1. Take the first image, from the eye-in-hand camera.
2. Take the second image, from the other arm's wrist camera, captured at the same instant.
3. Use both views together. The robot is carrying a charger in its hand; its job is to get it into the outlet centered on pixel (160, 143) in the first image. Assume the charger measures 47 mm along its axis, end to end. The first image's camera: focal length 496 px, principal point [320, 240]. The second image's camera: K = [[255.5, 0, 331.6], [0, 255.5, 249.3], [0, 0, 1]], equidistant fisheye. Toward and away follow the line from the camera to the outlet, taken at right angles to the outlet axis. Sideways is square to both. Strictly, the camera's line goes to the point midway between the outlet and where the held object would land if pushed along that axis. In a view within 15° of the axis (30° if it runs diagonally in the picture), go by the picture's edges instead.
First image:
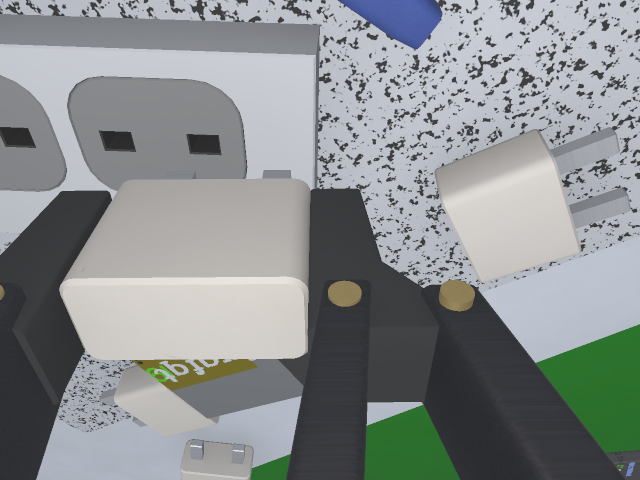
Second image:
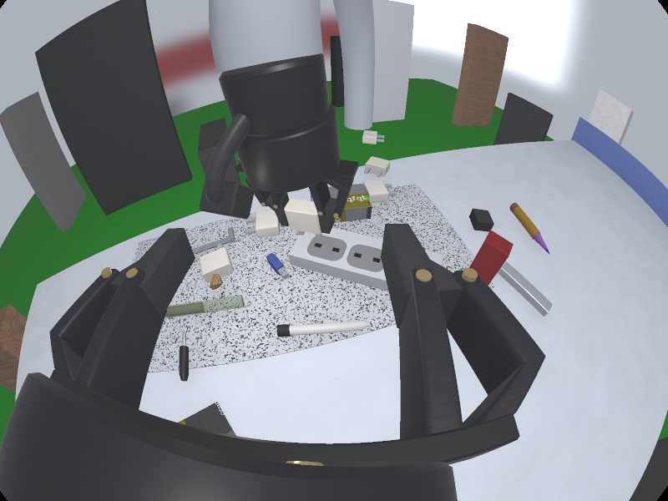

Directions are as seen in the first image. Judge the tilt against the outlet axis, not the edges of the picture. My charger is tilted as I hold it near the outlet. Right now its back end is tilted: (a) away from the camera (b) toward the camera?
b
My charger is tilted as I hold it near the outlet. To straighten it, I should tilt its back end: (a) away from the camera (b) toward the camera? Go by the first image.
a
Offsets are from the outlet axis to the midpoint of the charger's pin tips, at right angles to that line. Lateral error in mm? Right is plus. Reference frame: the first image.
18.0 mm
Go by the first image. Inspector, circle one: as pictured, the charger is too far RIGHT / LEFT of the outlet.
Right
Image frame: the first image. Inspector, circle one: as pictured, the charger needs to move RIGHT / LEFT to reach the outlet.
Left
